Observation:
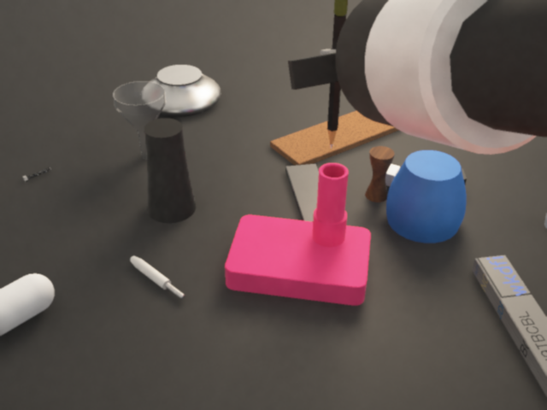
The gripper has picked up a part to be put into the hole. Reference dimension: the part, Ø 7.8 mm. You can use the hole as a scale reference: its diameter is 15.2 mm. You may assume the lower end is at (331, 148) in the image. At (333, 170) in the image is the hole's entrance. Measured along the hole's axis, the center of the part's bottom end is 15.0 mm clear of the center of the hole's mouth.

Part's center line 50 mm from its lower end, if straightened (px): (336, 81)
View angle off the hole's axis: 56°
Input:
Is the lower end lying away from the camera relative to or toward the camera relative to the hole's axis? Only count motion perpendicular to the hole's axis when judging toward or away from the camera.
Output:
Away
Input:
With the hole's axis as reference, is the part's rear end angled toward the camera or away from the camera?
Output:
Toward
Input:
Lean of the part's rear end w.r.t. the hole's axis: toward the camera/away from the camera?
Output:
Toward
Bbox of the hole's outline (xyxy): [322, 164, 344, 177]
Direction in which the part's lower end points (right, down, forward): [0.00, 0.76, 0.64]
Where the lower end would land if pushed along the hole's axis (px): (329, 166)
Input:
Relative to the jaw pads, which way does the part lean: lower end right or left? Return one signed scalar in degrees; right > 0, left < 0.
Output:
0
